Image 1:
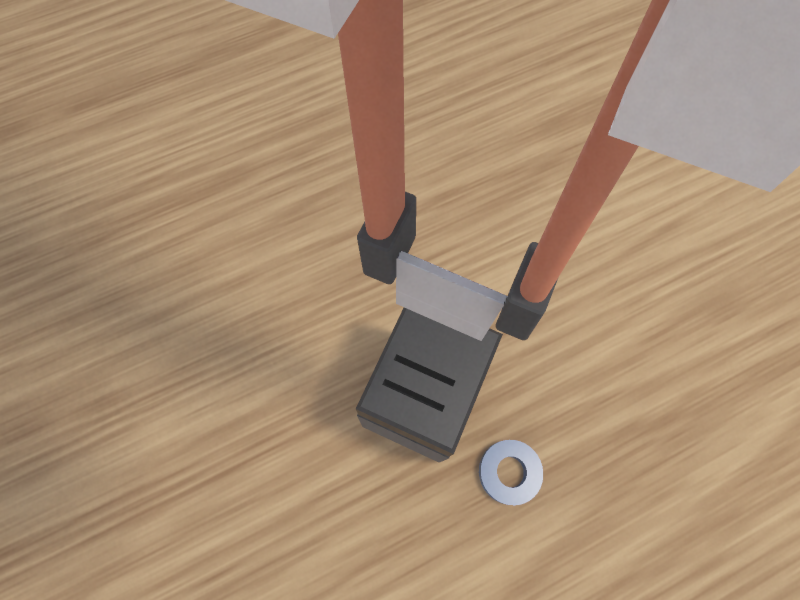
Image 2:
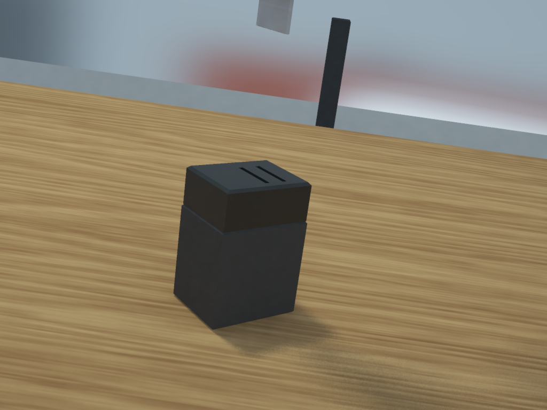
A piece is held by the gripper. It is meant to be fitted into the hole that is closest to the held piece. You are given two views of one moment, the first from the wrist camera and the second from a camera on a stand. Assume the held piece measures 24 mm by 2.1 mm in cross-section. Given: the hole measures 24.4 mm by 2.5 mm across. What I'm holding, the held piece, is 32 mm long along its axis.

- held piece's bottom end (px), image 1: (439, 318)
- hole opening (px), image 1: (424, 370)
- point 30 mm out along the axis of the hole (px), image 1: (429, 353)
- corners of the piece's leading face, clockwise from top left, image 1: (399, 296), (484, 334), (481, 341), (395, 303)
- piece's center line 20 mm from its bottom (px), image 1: (446, 294)
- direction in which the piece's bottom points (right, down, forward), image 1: [-0.03, 0.31, 0.95]
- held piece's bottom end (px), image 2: (272, 29)
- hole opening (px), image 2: (253, 175)
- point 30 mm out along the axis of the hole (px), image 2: (261, 116)
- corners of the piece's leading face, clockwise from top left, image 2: (256, 25), (259, 25), (289, 34), (285, 34)
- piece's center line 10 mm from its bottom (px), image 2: (275, 7)
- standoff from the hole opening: 71.3 mm
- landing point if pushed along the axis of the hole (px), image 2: (253, 175)
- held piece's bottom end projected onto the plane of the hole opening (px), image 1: (424, 370)
